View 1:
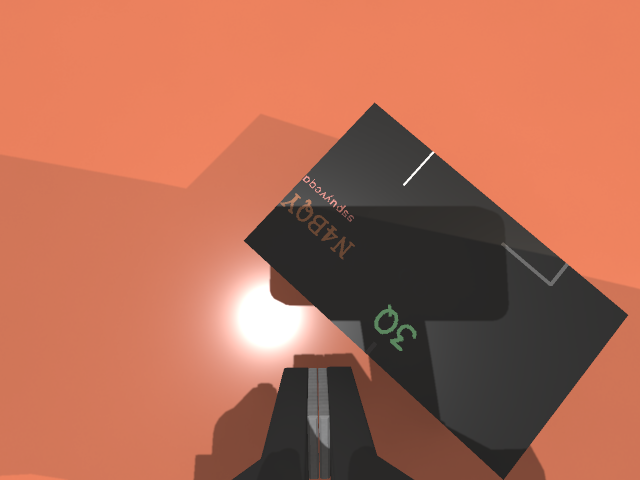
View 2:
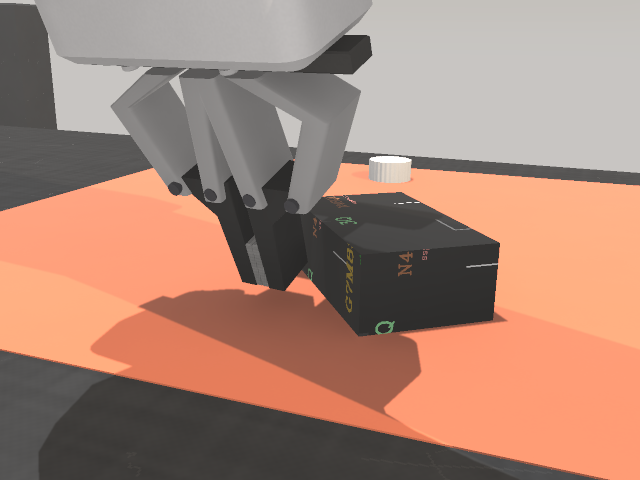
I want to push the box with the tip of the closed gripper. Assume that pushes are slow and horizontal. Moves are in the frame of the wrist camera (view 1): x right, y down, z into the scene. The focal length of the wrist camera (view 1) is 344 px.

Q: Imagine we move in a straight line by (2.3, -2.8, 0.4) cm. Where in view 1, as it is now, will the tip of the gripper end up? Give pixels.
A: (400, 290)

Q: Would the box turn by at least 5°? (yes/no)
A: no
